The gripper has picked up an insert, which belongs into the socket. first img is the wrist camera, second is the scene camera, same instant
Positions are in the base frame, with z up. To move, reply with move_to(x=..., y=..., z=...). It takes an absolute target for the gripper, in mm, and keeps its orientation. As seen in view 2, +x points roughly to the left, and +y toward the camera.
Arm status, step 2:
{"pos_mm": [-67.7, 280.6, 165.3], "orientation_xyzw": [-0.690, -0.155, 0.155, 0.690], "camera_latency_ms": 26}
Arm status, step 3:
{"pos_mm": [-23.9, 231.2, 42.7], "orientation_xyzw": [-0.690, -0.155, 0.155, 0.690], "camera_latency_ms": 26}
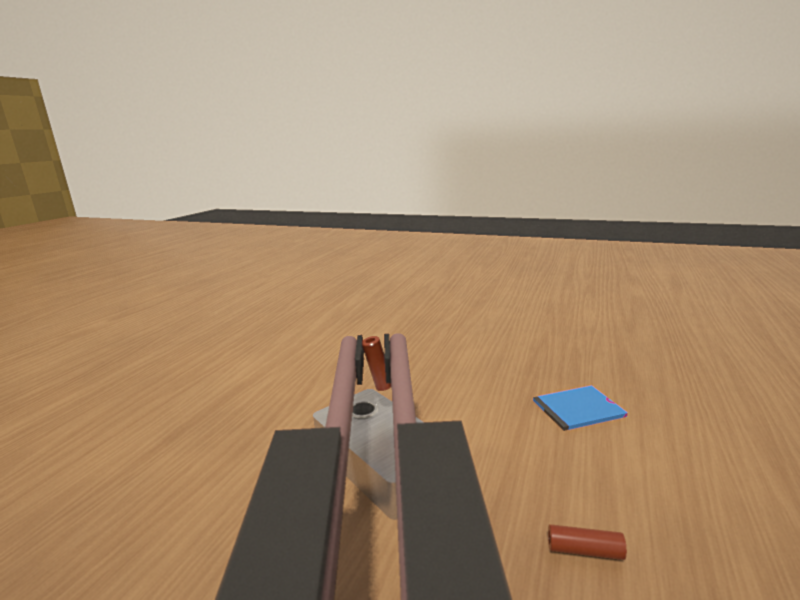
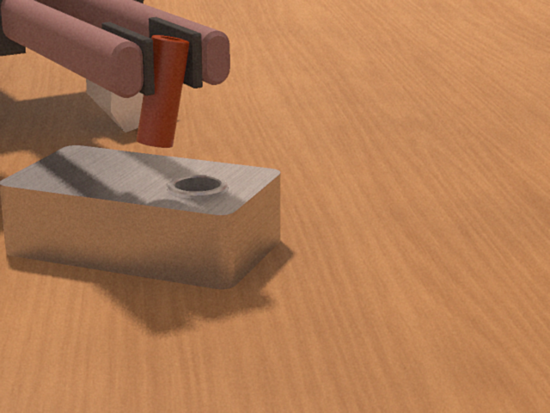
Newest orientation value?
[-0.690, -0.155, 0.155, 0.690]
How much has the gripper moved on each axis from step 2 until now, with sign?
[43.8, -49.4, -122.6]
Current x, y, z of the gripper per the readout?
[-23.9, 231.2, 42.7]
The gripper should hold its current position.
move_to(x=-23.9, y=231.2, z=42.7)
